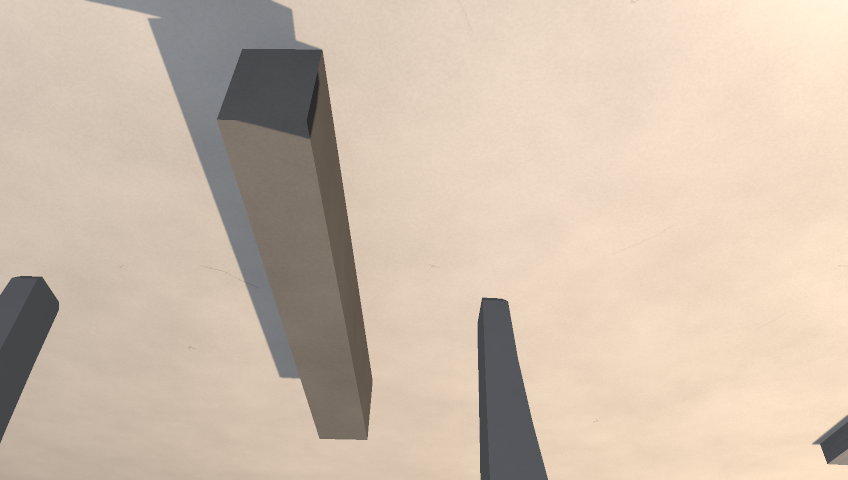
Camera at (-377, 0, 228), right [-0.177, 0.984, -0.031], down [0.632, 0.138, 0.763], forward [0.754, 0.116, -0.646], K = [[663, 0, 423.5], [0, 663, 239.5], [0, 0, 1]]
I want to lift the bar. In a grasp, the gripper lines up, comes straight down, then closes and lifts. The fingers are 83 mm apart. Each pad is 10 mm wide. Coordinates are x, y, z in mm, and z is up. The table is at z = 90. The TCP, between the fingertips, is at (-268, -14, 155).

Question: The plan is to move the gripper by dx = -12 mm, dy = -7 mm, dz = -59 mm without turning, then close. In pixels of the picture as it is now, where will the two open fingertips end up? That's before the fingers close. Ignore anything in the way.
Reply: (105, 52) and (457, 69)

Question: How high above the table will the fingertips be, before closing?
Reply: 6 mm

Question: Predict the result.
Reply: It's held firmly, and lifts cleanly.
